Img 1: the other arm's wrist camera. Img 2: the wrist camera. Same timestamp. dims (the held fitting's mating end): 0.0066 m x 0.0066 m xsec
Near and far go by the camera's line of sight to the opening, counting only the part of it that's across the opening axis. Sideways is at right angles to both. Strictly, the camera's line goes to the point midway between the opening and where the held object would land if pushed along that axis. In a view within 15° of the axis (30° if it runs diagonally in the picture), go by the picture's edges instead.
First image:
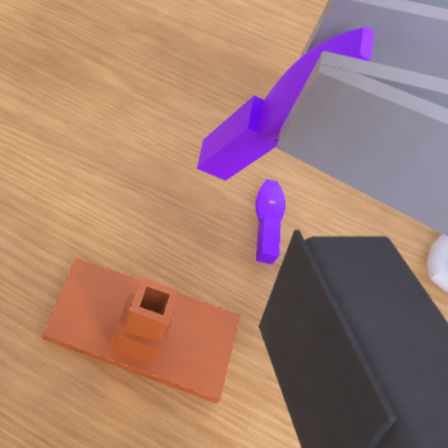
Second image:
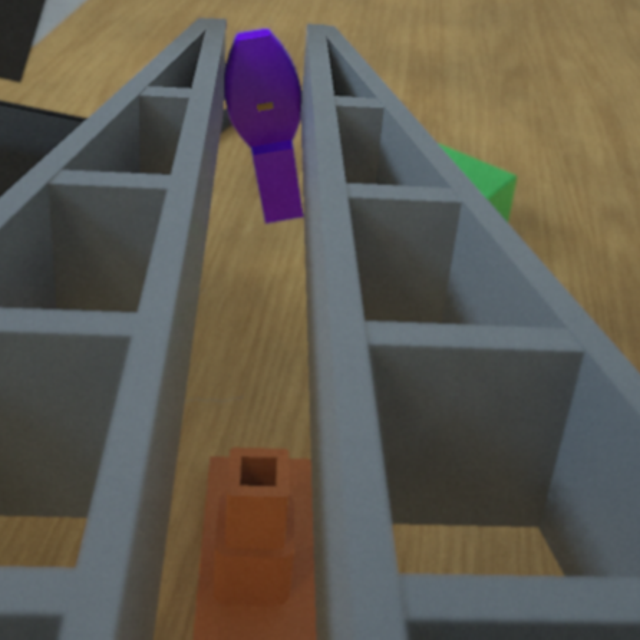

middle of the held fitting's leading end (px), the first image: (213, 160)
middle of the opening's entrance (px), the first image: (154, 300)
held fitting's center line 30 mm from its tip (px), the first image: (323, 76)
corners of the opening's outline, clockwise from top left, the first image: (146, 286), (169, 294), (163, 315), (139, 306)
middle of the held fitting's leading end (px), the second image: (282, 206)
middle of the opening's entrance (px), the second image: (258, 471)
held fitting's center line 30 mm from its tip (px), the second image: (260, 76)
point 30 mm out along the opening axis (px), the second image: (265, 356)
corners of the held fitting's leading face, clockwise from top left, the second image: (260, 195), (298, 189), (303, 218), (265, 224)
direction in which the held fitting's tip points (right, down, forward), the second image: [0.08, 0.70, 0.71]
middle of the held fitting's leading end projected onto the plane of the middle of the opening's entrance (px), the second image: (264, 467)
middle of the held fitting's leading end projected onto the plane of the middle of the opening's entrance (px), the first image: (152, 296)
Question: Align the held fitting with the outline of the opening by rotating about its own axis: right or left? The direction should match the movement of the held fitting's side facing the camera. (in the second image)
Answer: left
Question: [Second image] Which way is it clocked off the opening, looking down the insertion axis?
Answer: Counterclockwise
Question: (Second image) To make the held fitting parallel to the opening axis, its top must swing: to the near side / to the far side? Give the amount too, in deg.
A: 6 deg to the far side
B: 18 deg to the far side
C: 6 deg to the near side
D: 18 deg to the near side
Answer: B
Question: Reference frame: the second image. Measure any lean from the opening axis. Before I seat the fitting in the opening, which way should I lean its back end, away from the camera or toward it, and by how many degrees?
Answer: Away from the camera, by 18 degrees.
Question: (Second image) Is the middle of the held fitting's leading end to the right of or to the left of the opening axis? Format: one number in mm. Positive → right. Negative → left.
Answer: +1
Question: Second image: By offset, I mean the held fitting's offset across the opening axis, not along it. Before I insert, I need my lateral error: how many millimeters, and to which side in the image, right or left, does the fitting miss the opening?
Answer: 1 mm, right
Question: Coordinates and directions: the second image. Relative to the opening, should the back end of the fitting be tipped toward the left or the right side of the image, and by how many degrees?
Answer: Toward the right side, 9 degrees
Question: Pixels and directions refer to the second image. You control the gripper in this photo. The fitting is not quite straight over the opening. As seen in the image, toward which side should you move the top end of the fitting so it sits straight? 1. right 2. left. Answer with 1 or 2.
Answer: 1
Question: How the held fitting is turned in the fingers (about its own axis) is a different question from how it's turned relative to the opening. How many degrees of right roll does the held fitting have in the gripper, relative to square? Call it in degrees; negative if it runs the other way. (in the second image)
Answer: +9
